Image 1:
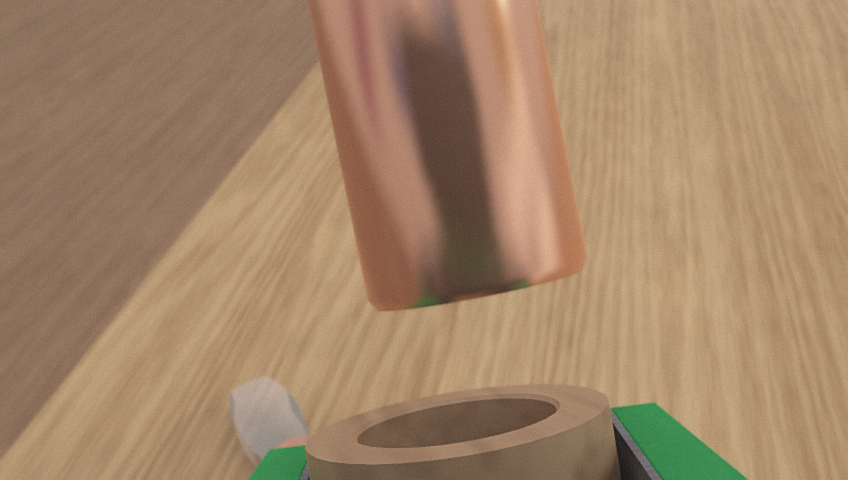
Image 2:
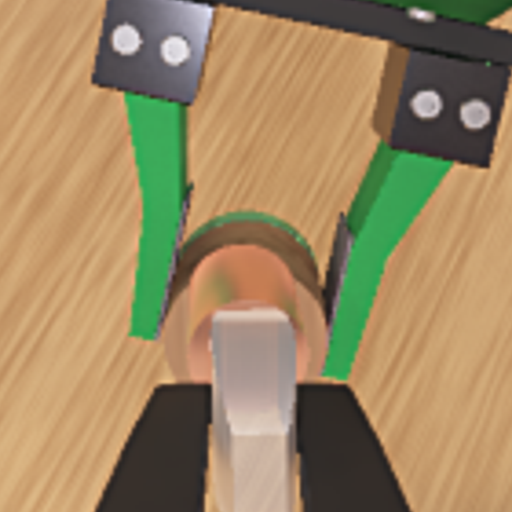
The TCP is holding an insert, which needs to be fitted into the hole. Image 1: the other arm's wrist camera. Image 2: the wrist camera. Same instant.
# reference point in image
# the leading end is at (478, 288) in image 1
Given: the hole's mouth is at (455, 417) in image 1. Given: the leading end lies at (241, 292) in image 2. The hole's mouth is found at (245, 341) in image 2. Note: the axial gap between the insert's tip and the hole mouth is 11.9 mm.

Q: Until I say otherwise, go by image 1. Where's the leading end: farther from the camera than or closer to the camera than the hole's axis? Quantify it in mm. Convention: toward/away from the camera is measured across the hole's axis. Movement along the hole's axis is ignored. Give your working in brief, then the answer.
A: Image 1: leading end at (478, 288), hole at (455, 417)
Image 2: leading end at (241, 292), hole at (245, 341)
Let g be the gap along the axis, d the offset away from image 1's camera, and s the offset to the right in image 1
s ≈ 3.5 mm
In image 1 it looks 8.9 mm out along the axis: 0.98 g + 0.2 d - 0.01 s = 8.9
In image 2 it looks -7.3 mm out along the axis: 0.43 g + 0.88 d - 0.19 s = -7.3
Solving: g = 11.8 mm, d = -13.3 mm
Answer: 13.3 mm closer

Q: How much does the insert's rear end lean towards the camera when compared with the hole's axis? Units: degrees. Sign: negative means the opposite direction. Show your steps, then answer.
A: If it were straight, the insert would be seen about 88° from end-on
It's seen about 85° from end-on
Its rear end leans 88 - 85 = 3° closer to the camera, so its leading end points farther from the camera
Answer: +3
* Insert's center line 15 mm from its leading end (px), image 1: (438, 89)
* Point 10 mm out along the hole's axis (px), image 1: (438, 309)
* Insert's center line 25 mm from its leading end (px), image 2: (248, 362)
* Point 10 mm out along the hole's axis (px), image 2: (245, 368)
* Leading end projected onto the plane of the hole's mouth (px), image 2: (242, 263)
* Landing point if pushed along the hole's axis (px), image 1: (504, 448)

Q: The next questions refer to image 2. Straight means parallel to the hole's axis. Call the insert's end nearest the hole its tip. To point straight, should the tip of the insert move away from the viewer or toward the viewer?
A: toward

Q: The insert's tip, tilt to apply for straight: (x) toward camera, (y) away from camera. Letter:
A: x
